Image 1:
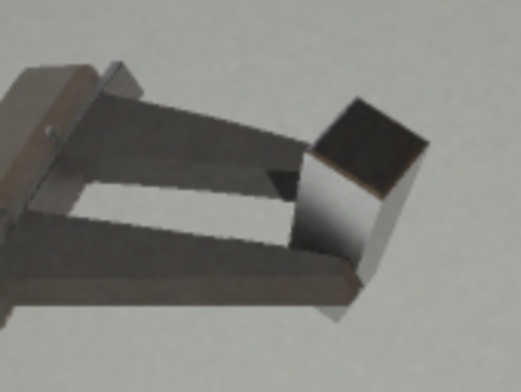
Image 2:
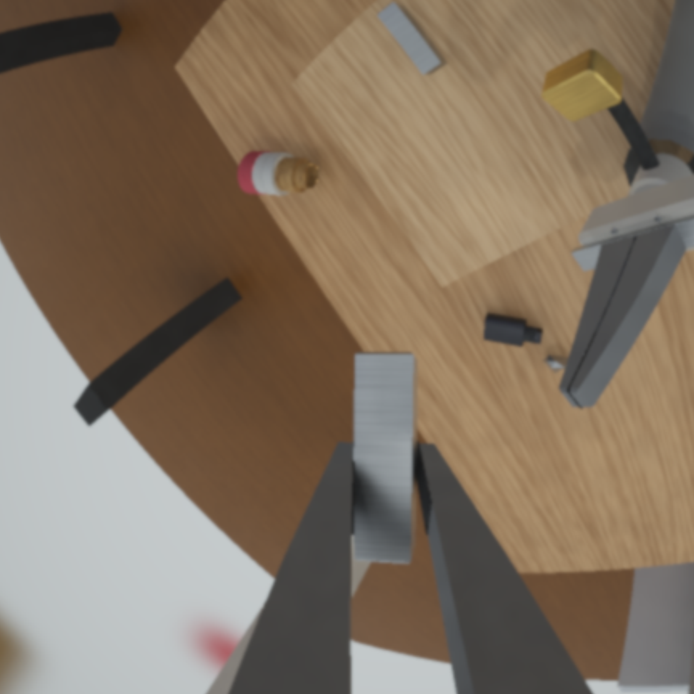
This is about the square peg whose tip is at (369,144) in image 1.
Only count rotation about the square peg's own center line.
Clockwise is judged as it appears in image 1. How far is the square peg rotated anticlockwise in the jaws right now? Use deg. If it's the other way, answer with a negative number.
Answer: -12.0
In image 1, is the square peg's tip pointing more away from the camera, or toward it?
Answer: toward
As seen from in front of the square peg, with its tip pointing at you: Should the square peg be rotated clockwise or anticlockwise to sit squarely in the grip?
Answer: anticlockwise
